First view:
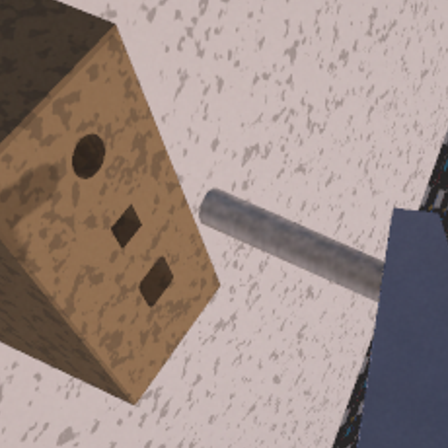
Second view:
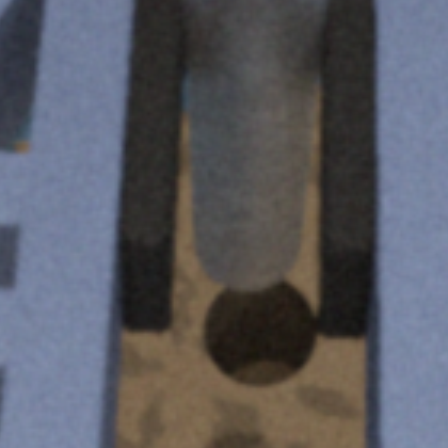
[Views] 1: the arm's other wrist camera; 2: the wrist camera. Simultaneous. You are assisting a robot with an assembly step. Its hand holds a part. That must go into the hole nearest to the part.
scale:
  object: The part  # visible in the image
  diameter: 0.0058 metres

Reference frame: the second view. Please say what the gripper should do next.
It's lined up and straight, so push it straight in.
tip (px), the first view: (210, 206)
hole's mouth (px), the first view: (88, 156)
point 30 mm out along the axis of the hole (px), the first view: (258, 229)
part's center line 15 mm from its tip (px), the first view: (298, 245)
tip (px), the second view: (247, 239)
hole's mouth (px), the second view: (260, 330)
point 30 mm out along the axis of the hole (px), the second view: (249, 199)
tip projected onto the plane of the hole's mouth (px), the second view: (255, 328)
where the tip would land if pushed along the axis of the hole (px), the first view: (88, 154)
